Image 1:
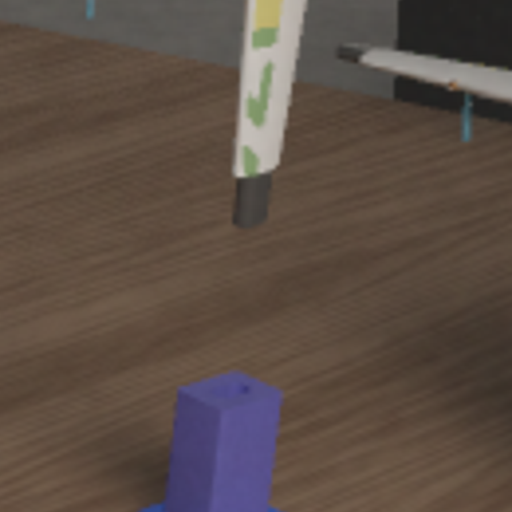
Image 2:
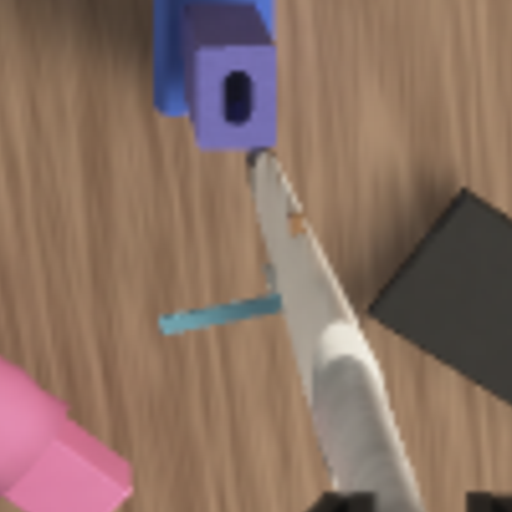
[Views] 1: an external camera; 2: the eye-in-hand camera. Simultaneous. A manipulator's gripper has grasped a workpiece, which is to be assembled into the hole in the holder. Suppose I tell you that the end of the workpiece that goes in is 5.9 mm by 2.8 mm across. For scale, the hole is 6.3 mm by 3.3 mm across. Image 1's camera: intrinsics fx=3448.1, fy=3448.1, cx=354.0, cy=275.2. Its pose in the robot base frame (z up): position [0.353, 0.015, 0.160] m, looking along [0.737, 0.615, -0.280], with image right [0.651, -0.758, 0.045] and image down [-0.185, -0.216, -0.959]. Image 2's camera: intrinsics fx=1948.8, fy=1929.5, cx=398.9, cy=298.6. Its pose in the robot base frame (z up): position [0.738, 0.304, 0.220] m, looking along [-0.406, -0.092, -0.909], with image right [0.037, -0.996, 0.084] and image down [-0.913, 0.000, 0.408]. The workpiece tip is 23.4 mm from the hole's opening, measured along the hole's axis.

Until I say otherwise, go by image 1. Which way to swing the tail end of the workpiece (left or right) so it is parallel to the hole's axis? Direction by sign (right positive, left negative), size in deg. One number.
0
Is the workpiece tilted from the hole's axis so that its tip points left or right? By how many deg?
0°
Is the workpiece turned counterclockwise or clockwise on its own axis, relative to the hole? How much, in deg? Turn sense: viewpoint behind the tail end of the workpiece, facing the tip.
Counterclockwise, 10°
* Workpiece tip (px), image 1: (249, 222)
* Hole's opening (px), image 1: (230, 390)
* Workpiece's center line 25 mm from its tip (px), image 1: (271, 36)
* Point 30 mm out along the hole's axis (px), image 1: (256, 174)
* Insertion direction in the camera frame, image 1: [-0.12, 0.93, 0.34]
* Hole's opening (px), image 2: (237, 98)
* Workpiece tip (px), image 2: (262, 172)
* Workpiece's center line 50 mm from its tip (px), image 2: (346, 404)
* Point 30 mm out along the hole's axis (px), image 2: (273, 196)
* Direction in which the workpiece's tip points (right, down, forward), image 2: [-0.19, -0.41, 0.89]
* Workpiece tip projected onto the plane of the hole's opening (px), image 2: (235, 98)
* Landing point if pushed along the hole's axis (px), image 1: (229, 390)
